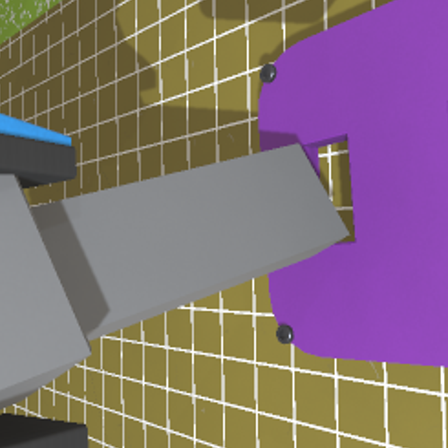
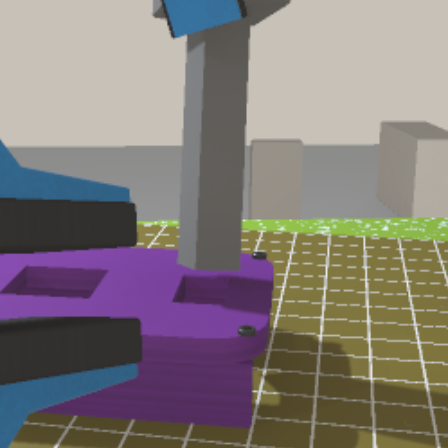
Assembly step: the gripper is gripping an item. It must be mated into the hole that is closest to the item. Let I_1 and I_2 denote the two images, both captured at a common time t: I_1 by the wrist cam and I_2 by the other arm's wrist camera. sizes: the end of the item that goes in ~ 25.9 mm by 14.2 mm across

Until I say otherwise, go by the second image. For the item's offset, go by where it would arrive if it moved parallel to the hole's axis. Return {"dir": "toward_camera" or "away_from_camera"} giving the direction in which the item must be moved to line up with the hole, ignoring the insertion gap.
{"dir": "toward_camera"}
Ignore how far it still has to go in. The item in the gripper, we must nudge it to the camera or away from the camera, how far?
To the camera, 2.5 mm.
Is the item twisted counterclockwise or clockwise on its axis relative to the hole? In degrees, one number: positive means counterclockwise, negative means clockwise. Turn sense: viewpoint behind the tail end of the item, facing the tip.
+20
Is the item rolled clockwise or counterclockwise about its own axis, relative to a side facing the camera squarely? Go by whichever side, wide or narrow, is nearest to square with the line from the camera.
counterclockwise
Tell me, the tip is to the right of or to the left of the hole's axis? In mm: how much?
1.2 mm right
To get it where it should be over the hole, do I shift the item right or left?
left
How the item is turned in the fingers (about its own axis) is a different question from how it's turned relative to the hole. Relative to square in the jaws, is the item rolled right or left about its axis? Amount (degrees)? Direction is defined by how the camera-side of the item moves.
20 deg right
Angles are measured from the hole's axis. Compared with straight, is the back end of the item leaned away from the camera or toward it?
Away from the camera
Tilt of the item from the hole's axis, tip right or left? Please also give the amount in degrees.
2 deg left
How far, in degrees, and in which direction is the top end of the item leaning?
2° to the right
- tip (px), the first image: (305, 201)
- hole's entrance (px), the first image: (324, 191)
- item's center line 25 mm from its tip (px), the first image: (234, 222)
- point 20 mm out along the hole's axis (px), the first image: (269, 188)
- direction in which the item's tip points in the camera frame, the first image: [0.82, -0.23, 0.52]
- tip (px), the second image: (207, 267)
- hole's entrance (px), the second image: (203, 288)
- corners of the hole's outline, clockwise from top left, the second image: (185, 274), (230, 276), (223, 304), (173, 301)
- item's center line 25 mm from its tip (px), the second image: (210, 189)
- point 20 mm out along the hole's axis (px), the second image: (204, 228)
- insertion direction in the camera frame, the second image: [0.00, 0.97, 0.23]
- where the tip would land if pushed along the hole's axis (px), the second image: (207, 286)
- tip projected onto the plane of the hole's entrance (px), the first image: (322, 201)
